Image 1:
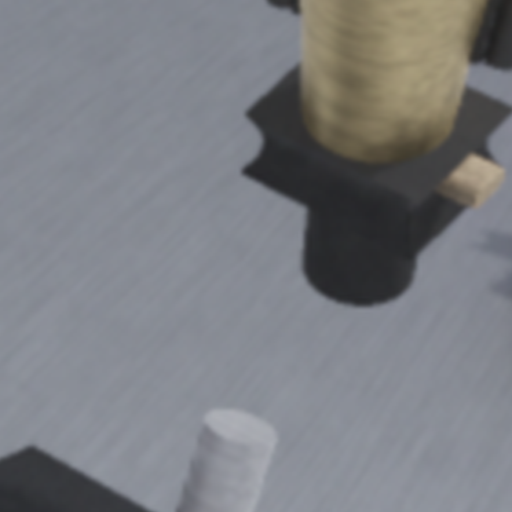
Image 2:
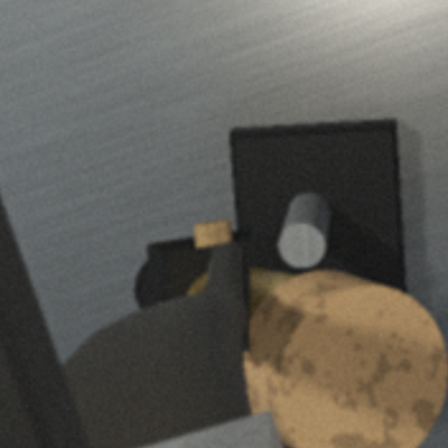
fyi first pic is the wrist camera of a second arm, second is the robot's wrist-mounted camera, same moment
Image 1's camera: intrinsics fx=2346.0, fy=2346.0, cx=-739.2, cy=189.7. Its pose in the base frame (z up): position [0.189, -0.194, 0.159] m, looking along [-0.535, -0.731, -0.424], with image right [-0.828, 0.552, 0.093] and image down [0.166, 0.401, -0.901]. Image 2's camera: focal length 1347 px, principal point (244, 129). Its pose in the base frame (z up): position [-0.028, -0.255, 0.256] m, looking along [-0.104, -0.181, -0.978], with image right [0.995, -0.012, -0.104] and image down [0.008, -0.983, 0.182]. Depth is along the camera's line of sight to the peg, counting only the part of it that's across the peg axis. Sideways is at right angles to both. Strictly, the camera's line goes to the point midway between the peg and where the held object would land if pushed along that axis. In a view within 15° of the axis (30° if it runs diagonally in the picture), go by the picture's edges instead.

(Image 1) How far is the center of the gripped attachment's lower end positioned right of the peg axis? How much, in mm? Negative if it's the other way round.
6.7
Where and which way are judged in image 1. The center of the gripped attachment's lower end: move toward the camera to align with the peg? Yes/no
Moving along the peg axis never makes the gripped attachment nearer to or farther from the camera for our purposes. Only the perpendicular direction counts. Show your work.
Image 1: leading end at (357, 267), peg at (240, 426)
Image 2: leading end at (169, 286), peg at (301, 245)
Let g be the gap along the axis, d the offset away from image 1's camera, and s the offset to the right in image 1
s ≈ 6.7 mm
In image 1 it looks 21.8 mm out along the axis: 0.9 g + 0.44 d - 0.01 s = 21.8
In image 2 it looks -19.6 mm across the axis (right is positive): -0.76 d - 0.65 s = -19.6
Solving: g = 14.5 mm, d = 20.1 mm
=> Yes
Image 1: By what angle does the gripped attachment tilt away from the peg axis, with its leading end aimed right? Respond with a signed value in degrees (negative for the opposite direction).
7
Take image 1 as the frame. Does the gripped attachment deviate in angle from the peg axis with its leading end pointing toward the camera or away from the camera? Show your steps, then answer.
If it were straight, the gripped attachment would be seen about 68° from end-on
It's seen about 40° from end-on
Its back end leans 68 - 40 = 28° toward the camera, so its leading end points away from the camera
=> Away
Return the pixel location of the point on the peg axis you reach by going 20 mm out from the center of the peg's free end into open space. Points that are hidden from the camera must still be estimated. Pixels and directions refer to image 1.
(289, 271)
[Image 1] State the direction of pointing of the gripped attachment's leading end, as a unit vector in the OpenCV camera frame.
[0.25, 0.66, 0.71]
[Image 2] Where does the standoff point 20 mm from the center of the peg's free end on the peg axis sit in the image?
(294, 279)
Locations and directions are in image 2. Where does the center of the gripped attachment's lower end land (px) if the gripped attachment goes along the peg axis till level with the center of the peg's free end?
(182, 262)
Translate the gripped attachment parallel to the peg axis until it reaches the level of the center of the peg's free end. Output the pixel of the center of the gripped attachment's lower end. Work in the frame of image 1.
(322, 375)
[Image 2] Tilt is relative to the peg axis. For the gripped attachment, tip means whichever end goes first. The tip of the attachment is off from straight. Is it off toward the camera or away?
away
